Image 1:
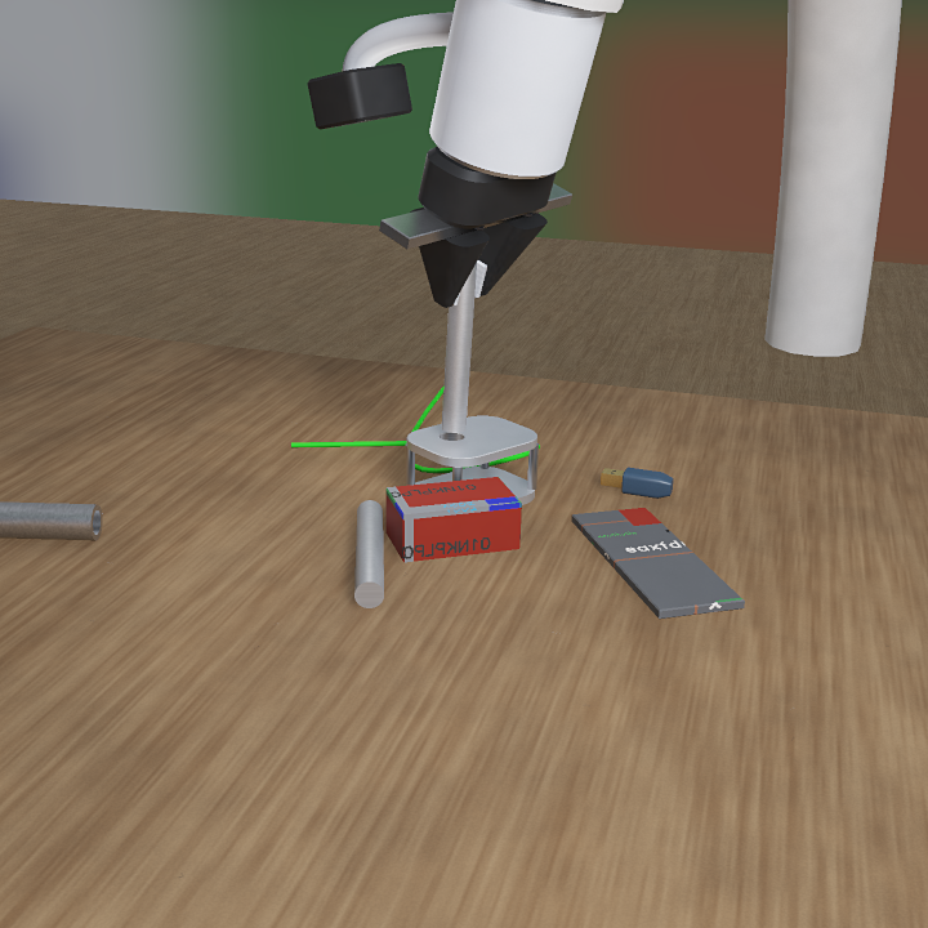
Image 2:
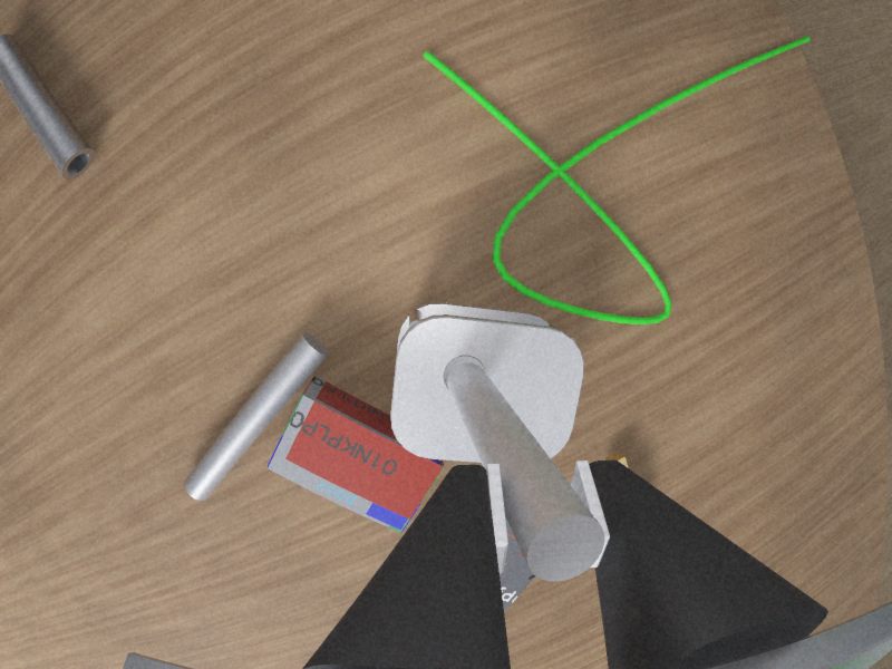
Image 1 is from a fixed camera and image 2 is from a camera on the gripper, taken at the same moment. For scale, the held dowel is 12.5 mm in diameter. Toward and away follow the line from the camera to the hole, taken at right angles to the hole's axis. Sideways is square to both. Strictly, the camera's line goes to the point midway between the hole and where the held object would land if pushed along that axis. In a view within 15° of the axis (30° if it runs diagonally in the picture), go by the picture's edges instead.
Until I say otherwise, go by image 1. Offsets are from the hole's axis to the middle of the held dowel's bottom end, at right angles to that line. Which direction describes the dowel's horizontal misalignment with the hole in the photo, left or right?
Right
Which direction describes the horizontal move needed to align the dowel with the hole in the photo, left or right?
Left
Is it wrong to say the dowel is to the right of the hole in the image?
No
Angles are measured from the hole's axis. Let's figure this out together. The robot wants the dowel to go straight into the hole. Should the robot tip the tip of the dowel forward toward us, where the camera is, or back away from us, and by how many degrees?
Back away from us, 2.3 degrees.
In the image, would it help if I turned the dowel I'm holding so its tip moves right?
Yes
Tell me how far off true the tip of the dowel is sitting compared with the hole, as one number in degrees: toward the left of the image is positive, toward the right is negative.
2.4°
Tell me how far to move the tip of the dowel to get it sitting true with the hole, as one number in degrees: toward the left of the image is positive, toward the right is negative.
-2.4°
